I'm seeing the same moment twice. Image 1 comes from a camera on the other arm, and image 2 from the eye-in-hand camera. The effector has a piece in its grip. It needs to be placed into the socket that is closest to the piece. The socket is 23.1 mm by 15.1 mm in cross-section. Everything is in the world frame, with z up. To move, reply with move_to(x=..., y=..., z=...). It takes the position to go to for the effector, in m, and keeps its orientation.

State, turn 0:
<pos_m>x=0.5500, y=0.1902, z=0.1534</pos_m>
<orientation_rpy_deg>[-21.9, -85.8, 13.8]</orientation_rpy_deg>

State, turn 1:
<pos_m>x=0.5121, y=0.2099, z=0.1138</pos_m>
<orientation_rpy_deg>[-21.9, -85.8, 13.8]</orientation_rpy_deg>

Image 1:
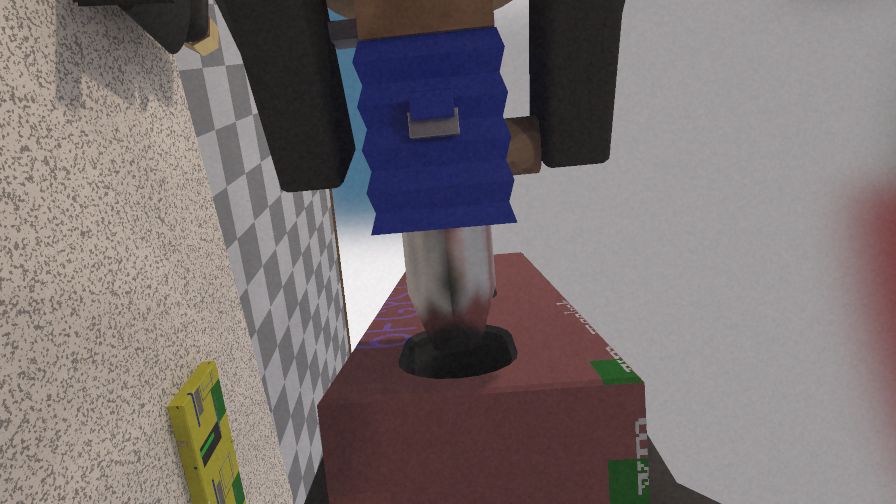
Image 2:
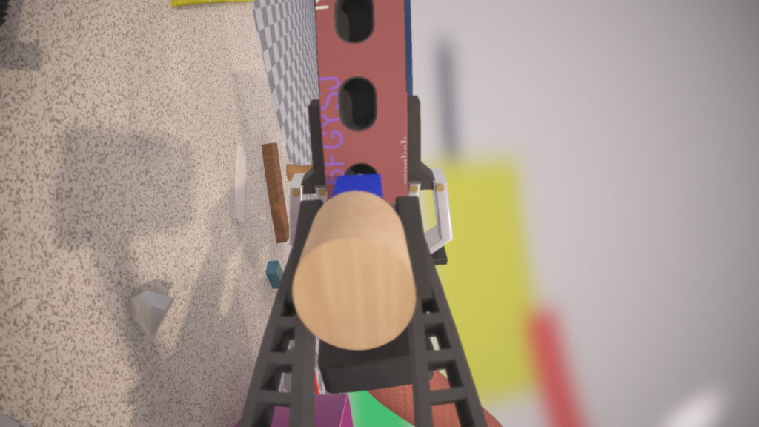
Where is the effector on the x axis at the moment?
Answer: 0.5121

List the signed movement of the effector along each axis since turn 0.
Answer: x=-0.0379, y=0.0197, z=-0.0396
